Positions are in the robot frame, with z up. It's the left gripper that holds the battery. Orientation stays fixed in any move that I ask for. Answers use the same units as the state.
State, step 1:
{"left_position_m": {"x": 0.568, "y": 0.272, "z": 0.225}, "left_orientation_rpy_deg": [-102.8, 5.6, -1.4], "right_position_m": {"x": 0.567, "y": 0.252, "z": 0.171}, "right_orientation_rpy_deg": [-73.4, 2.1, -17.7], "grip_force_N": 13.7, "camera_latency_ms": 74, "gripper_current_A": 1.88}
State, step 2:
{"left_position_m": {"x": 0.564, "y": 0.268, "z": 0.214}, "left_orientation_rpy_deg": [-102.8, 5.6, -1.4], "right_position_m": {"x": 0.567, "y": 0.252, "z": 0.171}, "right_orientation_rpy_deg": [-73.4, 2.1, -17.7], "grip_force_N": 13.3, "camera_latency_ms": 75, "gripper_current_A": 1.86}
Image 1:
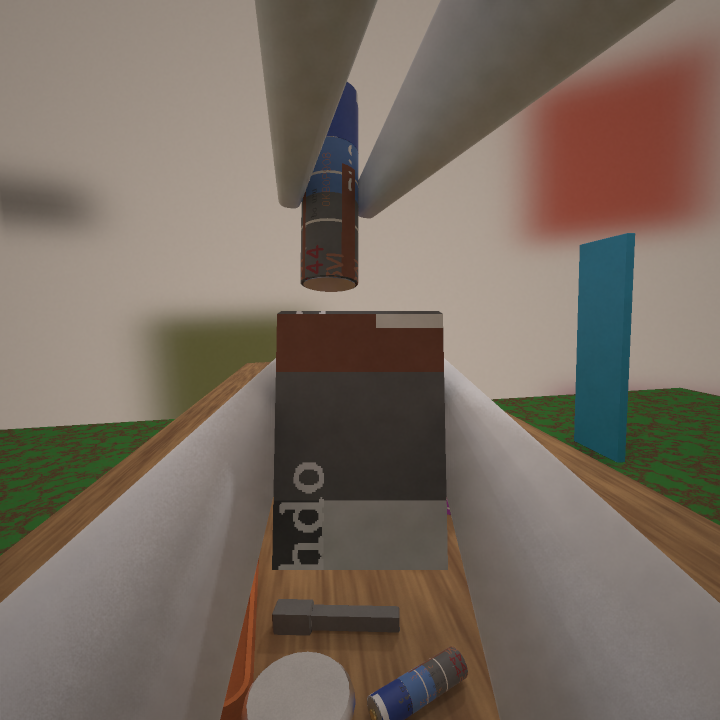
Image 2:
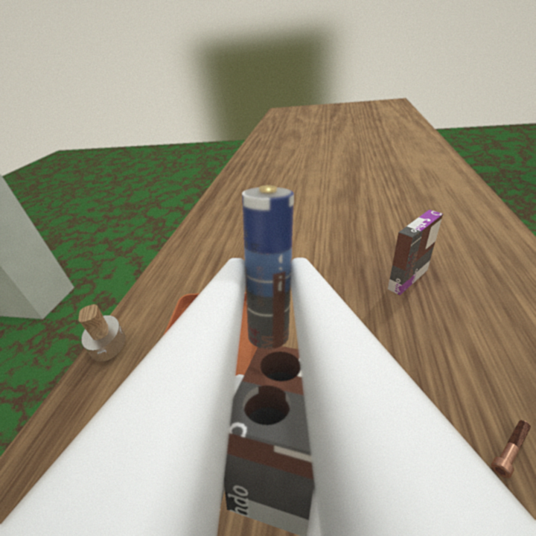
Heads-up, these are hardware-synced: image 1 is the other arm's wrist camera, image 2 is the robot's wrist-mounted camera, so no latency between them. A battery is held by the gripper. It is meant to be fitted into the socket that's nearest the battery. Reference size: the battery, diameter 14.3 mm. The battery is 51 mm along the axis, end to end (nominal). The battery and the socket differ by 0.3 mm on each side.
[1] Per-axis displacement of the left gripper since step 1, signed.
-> {"x": -0.004, "y": -0.004, "z": -0.011}
